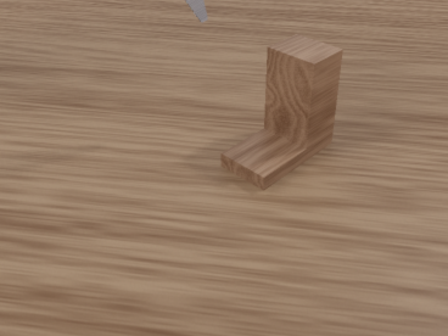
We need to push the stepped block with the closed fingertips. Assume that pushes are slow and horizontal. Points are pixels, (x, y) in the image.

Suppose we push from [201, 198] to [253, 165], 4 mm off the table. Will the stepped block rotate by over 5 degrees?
No
